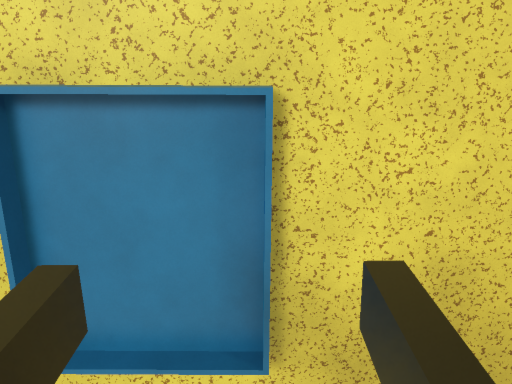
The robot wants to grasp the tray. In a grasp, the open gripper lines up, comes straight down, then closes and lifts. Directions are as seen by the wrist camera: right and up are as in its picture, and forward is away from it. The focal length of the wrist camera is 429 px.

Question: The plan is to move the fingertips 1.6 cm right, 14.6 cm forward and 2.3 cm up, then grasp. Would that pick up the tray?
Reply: Yes
